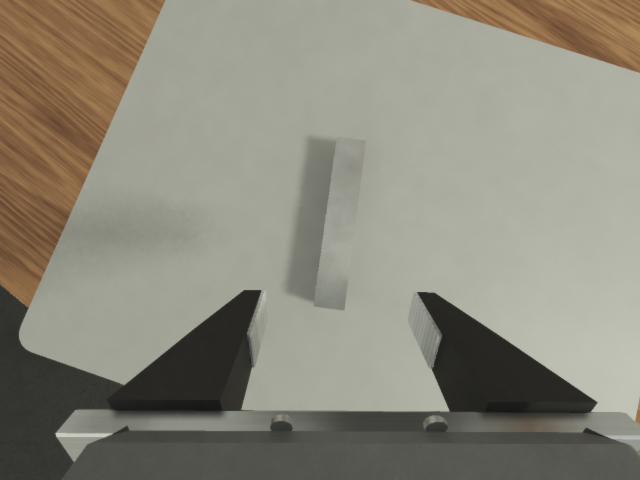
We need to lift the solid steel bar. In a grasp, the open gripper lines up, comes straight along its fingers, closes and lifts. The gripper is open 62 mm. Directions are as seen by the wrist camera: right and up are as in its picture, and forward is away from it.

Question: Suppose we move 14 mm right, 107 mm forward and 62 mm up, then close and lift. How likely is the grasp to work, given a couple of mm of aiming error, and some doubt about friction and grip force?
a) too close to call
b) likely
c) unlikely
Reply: a

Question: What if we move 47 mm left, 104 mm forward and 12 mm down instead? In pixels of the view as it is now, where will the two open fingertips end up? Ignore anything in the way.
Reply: (236, 287) and (310, 287)
